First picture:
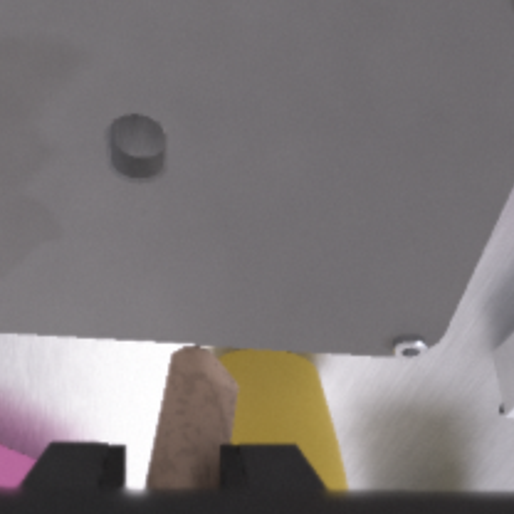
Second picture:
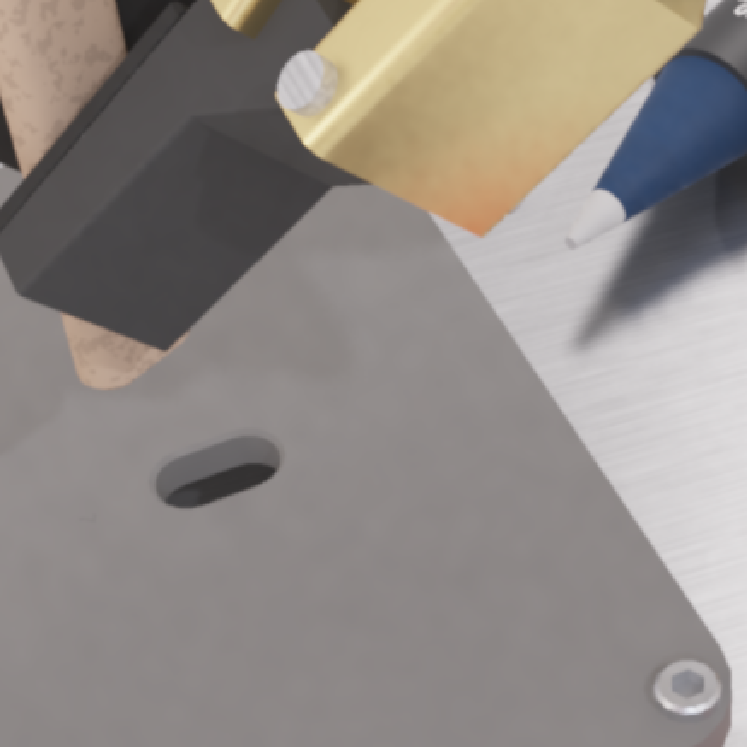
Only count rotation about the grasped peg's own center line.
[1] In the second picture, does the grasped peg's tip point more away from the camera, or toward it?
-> Away
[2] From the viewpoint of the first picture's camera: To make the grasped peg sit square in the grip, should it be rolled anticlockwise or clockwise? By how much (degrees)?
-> Clockwise, 27°
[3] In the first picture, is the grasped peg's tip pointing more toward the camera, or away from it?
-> Away
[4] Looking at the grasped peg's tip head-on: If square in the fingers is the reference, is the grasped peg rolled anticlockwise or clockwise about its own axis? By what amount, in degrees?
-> Clockwise, 27°
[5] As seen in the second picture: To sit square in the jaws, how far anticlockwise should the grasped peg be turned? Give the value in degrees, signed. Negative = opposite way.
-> -27
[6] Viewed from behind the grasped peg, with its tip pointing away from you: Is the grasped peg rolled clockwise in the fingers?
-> No
